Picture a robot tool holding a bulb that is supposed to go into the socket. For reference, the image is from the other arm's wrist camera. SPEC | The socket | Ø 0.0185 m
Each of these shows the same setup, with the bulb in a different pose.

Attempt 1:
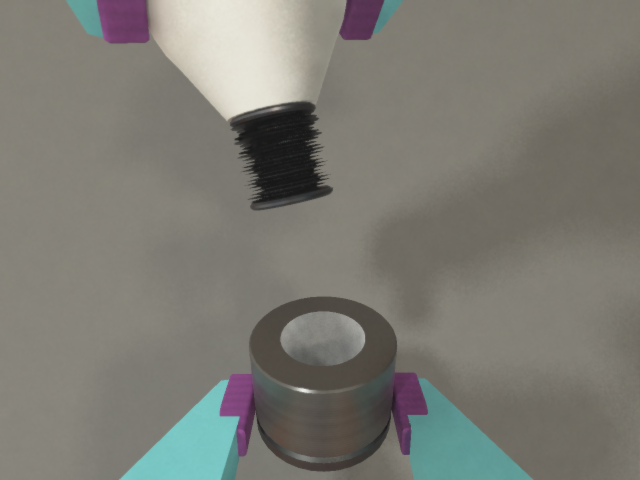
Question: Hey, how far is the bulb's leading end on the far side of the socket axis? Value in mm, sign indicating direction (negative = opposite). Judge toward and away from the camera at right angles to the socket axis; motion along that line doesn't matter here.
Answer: 3.5
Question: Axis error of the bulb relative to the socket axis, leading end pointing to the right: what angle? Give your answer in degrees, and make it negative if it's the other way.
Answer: 11
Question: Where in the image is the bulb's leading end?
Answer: (292, 201)
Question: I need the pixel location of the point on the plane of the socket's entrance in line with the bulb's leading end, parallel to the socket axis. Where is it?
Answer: (297, 327)
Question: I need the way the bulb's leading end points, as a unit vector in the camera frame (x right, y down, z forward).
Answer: [0.21, 0.96, 0.17]

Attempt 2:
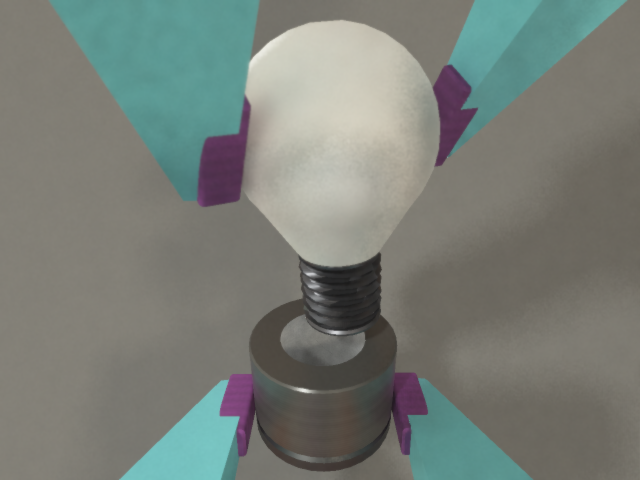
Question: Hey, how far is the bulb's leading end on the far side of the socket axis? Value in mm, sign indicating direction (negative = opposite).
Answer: 2.1
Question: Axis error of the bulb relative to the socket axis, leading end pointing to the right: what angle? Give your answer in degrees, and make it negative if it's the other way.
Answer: 3
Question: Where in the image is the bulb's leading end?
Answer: (342, 313)
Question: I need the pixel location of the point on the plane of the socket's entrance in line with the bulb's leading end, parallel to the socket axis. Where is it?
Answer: (342, 330)
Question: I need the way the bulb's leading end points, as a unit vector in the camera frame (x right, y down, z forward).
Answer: [0.07, 0.88, 0.46]

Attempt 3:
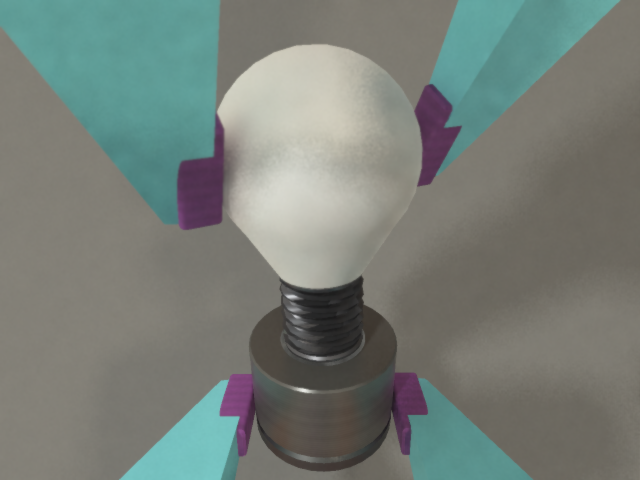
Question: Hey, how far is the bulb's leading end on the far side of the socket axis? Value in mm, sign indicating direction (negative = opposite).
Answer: -2.5
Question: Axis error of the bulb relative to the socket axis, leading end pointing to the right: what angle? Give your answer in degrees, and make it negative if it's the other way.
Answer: 2
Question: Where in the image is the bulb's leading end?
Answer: (323, 338)
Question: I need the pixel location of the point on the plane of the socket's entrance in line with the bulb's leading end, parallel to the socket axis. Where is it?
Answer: (323, 343)
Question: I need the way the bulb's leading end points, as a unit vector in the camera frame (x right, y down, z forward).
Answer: [0.04, 0.92, 0.39]

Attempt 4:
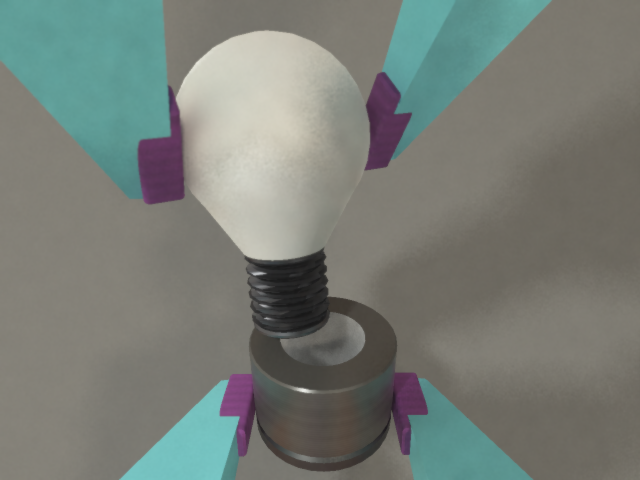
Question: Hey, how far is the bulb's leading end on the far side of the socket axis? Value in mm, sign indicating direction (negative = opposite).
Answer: 1.1
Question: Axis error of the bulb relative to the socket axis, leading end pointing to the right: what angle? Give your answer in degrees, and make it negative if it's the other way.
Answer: 3
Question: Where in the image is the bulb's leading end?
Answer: (292, 320)
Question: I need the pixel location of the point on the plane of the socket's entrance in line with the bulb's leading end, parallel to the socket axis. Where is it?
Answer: (292, 334)
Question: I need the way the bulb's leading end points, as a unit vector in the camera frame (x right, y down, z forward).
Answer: [0.07, 0.95, 0.30]
